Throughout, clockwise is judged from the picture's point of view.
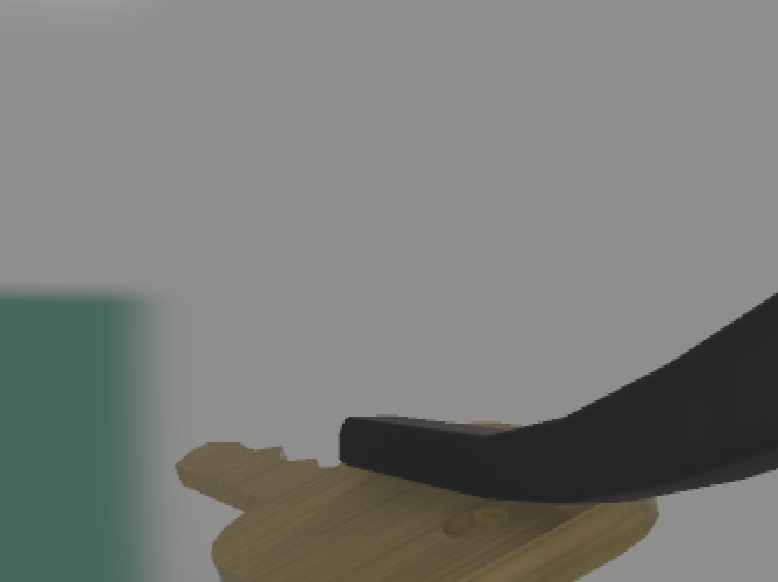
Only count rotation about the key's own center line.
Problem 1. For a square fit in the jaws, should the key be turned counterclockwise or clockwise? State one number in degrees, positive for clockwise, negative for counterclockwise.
22.8
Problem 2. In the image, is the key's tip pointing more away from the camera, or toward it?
away
